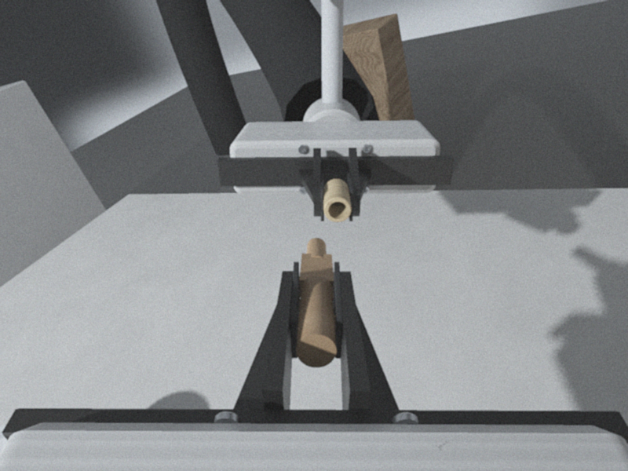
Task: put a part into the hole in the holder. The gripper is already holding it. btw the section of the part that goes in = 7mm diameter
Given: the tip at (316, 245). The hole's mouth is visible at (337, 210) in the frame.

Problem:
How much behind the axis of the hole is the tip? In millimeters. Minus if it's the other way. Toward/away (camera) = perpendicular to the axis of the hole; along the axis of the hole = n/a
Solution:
4.1
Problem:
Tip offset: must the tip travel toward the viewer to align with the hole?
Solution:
Yes
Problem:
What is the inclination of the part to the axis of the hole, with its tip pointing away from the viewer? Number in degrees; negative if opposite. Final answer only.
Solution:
4.9
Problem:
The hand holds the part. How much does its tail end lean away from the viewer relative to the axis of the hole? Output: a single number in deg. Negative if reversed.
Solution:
-4.9
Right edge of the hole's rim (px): (347, 210)
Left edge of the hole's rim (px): (328, 210)
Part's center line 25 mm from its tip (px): (316, 276)
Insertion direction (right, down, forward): [0.02, -0.45, 0.90]
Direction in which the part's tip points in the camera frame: [0.01, -0.37, 0.93]
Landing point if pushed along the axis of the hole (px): (317, 219)
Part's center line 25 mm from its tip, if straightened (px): (315, 282)
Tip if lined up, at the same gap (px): (339, 235)
